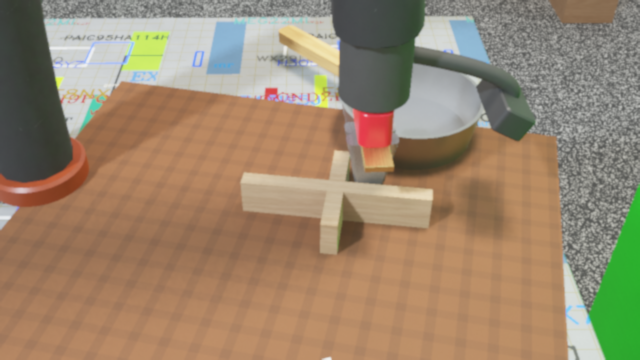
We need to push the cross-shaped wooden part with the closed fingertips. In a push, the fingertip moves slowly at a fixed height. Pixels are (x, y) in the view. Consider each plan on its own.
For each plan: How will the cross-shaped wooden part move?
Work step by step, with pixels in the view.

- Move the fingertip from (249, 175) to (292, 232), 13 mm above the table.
Center of mass: (335, 200)
Looking along the push, its line passes 51 mm right of the center of mass.
Pushing on the right turns it counterclockwise.
Answer: It slides, and turns counterclockwise by about 45° (seen from above).

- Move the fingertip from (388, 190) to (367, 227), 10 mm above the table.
Center of mass: (335, 200)
Looking along the push, its line passes 36 mm left of the center of mass.
Pushing on the left turns it clockwise.
Answer: It slides, and turns clockwise by about 30° (seen from above).

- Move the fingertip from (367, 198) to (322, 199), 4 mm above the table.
Center of mass: (335, 200)
Looking along the push, its line passes 15 mm right of the center of mass.
Pushing on the right turns it counterclockwise.
Answer: It slides, and turns counterclockwise by about 20° (seen from above).

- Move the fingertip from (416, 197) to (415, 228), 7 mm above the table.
Center of mass: (335, 200)
Looking along the push, its line passes 72 mm left of the center of mass.
Pushing on the left turns it clockwise.
Answer: It slides, and turns clockwise by about 20° (seen from above).

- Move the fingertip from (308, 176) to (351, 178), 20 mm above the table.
Center of mass: (335, 200)
Looking along the push, its line passes 27 mm left of the center of mass.
Pushing on the left turns it clockwise.
Answer: It slides, and turns clockwise by about 20° (seen from above).

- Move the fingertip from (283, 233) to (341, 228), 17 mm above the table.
Center of mass: (335, 200)
Looking along the push, its line passes 36 mm right of the center of mass.
Pushing on the right turns it counterclockwise.
Answer: It slides, and turns counterclockwise by about 20° (seen from above).
